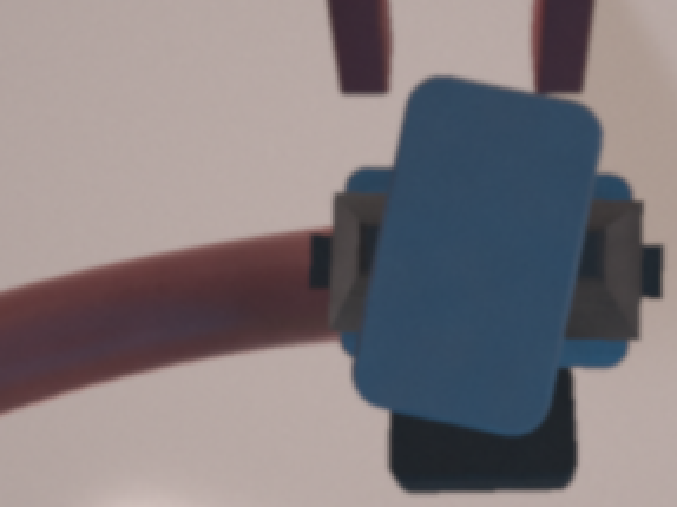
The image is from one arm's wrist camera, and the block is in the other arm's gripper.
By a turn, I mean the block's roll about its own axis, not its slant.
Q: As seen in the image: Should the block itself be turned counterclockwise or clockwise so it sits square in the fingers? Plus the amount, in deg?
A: Counterclockwise, 10 degrees
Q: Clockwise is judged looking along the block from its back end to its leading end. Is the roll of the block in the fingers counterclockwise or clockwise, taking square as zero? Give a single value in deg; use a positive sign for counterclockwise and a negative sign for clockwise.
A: 10
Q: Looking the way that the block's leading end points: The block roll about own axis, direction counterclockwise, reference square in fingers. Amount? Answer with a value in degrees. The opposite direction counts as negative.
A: 10
